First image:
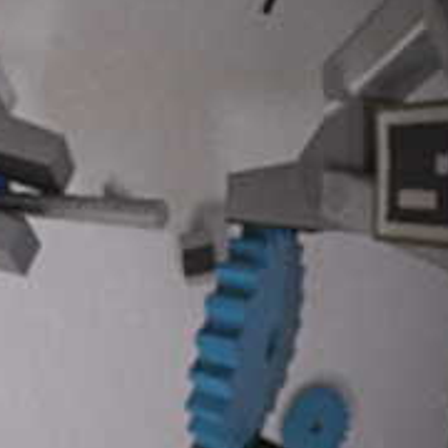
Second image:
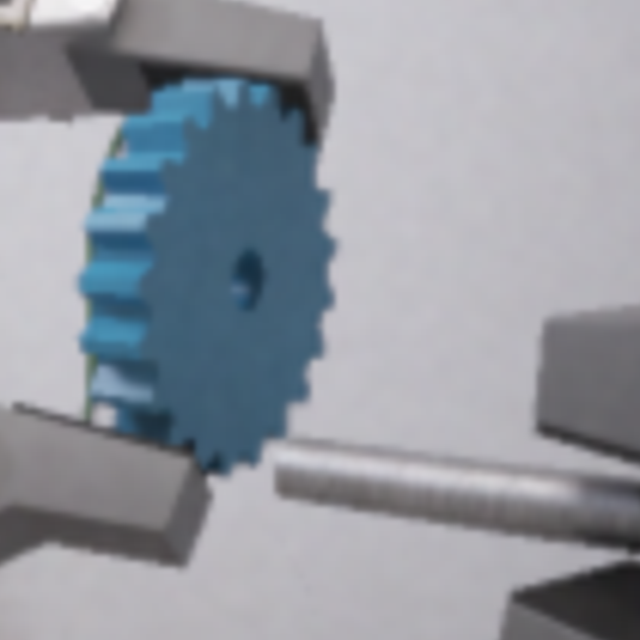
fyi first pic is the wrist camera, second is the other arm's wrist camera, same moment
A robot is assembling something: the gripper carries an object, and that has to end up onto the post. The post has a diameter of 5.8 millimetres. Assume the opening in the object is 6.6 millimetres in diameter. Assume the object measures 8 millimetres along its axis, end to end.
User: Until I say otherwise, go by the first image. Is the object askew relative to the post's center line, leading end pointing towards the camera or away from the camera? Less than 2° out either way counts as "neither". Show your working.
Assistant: Leading end at x=237, y=335
10 mm back along its center line: x=283, y=344
If it were straight, that would be at x=283, y=344
The difference has a component of 0.0 px away from the camera
At about 1.43 px/mm, that's 0.0 / 1.43 = 0.0 mm
Its back end leans asin(0.0 / 10) = 0° that way
Answer: neither
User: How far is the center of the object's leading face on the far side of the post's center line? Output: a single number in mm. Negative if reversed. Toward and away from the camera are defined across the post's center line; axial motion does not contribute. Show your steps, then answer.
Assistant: The first image: leading end at x=237, y=335, post at x=162, y=215
The second image: leading end at x=248, y=279, post at x=289, y=467
Let g be the gap along the axis, d the offset away from the first image's camera, and s the offset downward in the first image
s ≈ 19.7 mm
In the first image it looks 18.4 mm out along the axis: 0.87 g + 0.49 d - 0.05 s = 18.4
In the second image it looks 7.8 mm out along the axis: 0.87 g - 0.48 d - 0.05 s = 7.8
Solving: g = 16.1 mm, d = 10.9 mm
Answer: +10.9
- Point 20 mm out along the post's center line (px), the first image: x=256, y=221
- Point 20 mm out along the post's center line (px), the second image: x=121, y=439
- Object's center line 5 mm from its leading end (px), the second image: x=210, y=277
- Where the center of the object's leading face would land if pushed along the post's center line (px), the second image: x=379, y=286
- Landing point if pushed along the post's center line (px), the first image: x=169, y=321
